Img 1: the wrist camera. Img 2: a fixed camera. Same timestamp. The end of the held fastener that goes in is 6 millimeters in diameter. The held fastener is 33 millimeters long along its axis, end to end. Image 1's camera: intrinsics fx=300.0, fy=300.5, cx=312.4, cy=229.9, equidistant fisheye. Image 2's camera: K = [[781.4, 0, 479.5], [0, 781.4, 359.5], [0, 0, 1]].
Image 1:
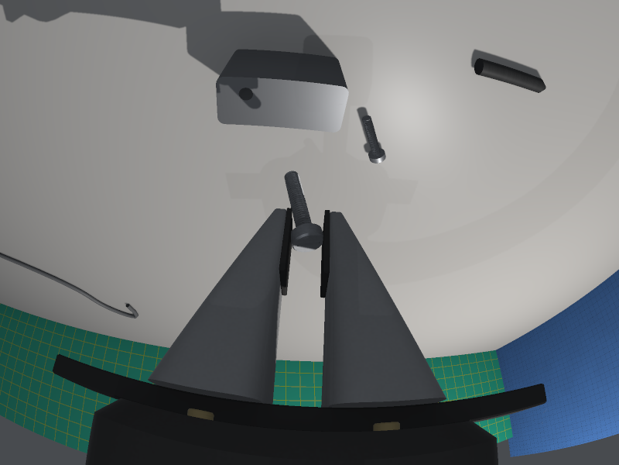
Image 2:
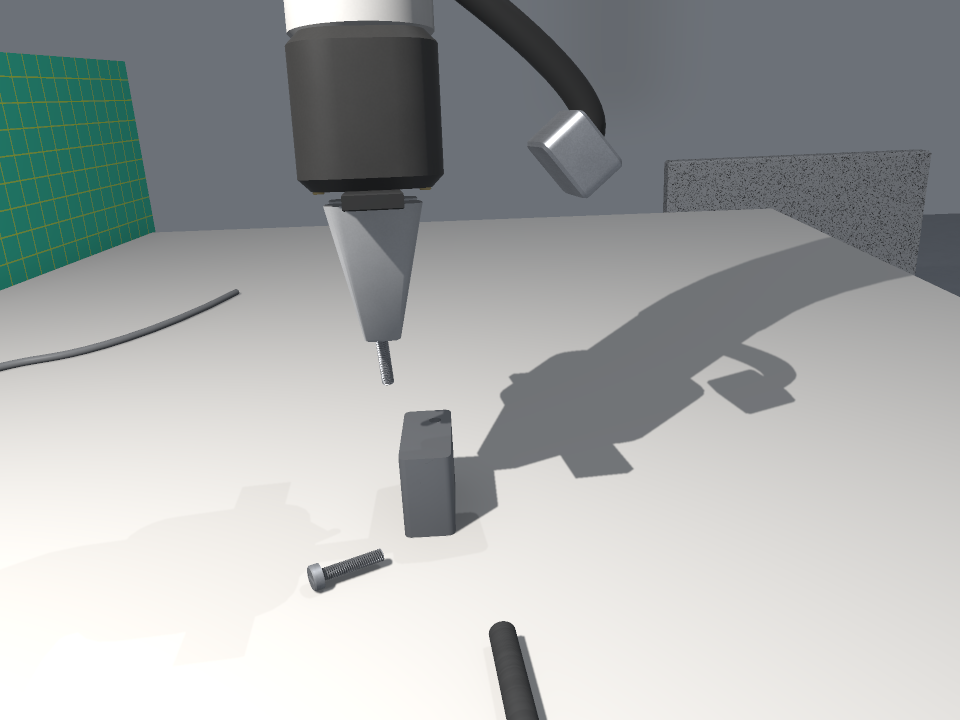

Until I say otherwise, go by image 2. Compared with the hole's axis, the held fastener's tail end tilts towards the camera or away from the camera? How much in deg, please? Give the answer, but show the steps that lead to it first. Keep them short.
Tip at (388, 382)
20 mm back along its center line: (382, 346)
If it were straight, that would be at (384, 342)
The difference has a component of 2.4 px towards the camera
At about 0.63 px/mm, that's 2.4 / 0.63 = 3.8 mm
Its tail end leans asin(3.8 / 20) = 11° that way, so its tip points away from the camera
Answer: towards, 11°

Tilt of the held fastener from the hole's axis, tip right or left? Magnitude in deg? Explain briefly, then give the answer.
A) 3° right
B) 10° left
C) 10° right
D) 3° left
Tip at (388, 382)
20 mm back along its center line: (382, 346)
If it were straight, that would be at (384, 342)
The difference has a component of 2.0 px left
At about 2.14 px/mm, that's 2.0 / 2.14 = 0.9 mm
Its tail end leans asin(0.9 / 20) = 3° that way, so its tip points right
Answer: A

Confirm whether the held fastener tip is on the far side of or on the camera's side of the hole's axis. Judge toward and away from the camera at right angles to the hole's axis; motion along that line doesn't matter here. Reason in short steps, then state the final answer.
Image 2: tip at (388, 382), hole at (435, 420)
Image 1: tip at (291, 175), hole at (245, 94)
Let g be the gap along the axis, d the offset away from image 2's camera, and s the offset to the right in image 2
s ≈ -21.8 mm
In image 2 it looks 19.8 mm out along the axis: 0.92 g + 0.39 d + 0.01 s = 19.8
In image 1 it looks 27.8 mm across the axis (right is positive): -0.93 d - 0.36 s = 27.8
Solving: g = 30.9 mm, d = -21.5 mm
Answer: camera's side

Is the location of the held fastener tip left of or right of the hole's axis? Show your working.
Tip at (388, 382), hole at (435, 420)
Gap along the axis ≈ 30.8 mm
Pushed straight in, it lands at (393, 440)
Its miss has a component of 43.1 px left
Scale that way ≈ 1.98 px/mm
Offset = 43.1 / 1.98 = 21.8 mm
Answer: left

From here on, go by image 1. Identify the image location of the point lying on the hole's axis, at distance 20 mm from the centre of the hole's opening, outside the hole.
(238, 115)

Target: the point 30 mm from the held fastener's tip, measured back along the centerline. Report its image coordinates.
(306, 235)

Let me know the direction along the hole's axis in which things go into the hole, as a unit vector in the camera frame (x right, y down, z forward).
[-0.03, -0.78, 0.63]

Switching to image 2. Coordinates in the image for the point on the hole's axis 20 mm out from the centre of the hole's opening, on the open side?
(432, 384)

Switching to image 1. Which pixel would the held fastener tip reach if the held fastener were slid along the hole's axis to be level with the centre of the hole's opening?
(292, 134)

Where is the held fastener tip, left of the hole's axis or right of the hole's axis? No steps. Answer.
right

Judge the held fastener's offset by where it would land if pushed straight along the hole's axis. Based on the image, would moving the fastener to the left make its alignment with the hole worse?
No
